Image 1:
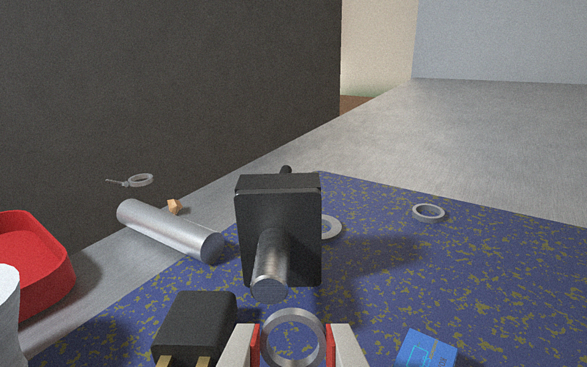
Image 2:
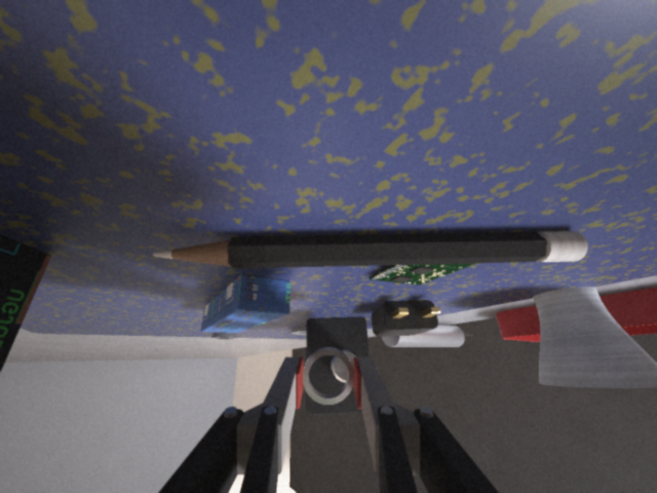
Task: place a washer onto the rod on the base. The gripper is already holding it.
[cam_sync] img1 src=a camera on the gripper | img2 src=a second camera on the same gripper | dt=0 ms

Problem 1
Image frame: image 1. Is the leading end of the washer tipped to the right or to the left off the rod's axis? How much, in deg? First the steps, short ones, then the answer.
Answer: Leading end at (293, 337)
10 mm back along its center line: (292, 351)
If it were straight, that would be at (293, 356)
The difference has a component of 1.3 px to the left
At about 2.29 px/mm, that's 1.3 / 2.29 = 0.6 mm
Its rear end leans asin(0.6 / 10) = 3° that way, so its leading end points to the right
So: 3 degrees right

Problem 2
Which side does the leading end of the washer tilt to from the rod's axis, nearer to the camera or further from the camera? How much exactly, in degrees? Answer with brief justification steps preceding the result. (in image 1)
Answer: If it were straight, the washer would be seen about 49° from end-on
It's seen about 35° from end-on
Its rear end leans 49 - 35 = 14° nearer to the camera, so its leading end points further from the camera
So: 14 degrees further

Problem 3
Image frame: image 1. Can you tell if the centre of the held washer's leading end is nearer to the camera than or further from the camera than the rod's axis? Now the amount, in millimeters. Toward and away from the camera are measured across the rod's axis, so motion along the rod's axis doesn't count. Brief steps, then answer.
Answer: Leading end at (293, 337), rod at (269, 291)
Gap along the axis ≈ 33.6 mm
Pushed straight on, it lands at (294, 286)
Its miss has a component of 6.8 px nearer to the camera
Scale that way ≈ 1.39 px/mm
Offset = 6.8 / 1.39 = 4.9 mm
So: 4.9 mm nearer
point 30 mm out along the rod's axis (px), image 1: (264, 336)
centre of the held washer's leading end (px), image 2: (328, 373)
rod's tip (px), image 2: (346, 365)
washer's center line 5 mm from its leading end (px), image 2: (328, 376)
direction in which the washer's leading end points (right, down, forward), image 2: [-0.05, 0.16, 0.99]
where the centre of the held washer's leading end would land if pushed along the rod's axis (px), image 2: (327, 371)

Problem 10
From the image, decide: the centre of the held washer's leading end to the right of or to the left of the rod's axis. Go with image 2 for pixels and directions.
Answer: left

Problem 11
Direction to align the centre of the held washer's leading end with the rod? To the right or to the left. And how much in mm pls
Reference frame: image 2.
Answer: 14.0 mm right
